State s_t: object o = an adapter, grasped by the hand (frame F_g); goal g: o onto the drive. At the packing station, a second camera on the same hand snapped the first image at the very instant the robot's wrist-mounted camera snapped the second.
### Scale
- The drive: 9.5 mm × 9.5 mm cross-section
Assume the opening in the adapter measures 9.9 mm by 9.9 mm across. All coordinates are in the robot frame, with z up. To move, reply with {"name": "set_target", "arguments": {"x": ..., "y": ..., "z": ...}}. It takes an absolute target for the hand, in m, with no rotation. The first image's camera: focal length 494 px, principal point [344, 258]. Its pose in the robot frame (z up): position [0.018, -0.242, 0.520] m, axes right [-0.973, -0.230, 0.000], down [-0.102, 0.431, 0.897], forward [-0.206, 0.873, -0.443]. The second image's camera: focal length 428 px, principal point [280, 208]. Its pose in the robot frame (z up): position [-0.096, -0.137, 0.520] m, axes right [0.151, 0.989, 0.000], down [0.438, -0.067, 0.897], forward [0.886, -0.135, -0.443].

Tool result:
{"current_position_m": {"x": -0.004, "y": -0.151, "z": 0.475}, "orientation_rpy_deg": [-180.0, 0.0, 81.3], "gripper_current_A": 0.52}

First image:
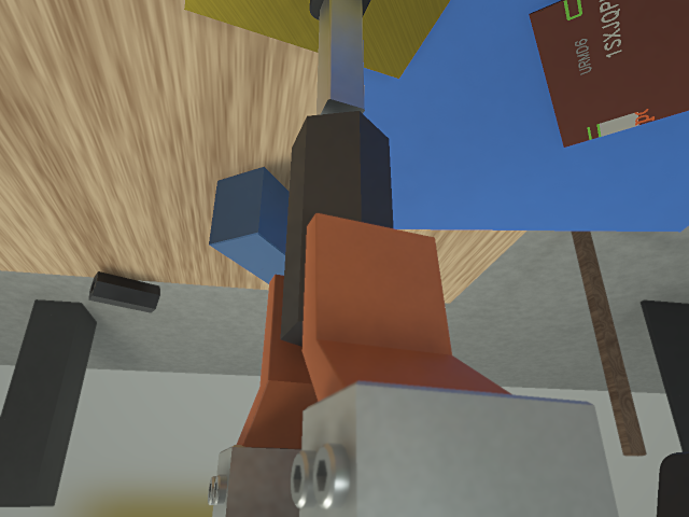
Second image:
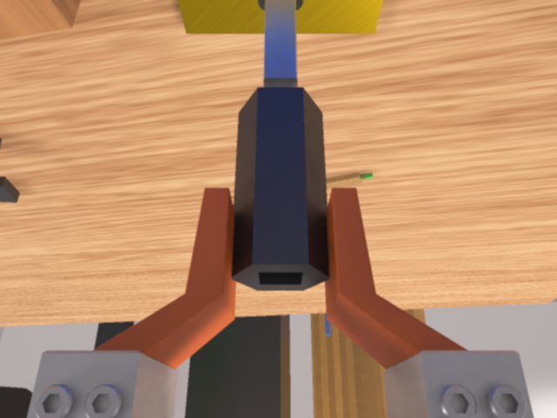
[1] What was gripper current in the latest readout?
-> 0.52 A
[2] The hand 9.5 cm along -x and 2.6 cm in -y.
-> {"name": "set_target", "arguments": {"x": -0.099, "y": -0.177, "z": 0.475}}
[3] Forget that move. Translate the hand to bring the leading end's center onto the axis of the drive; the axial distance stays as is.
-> {"name": "set_target", "arguments": {"x": -0.004, "y": -0.151, "z": 0.475}}
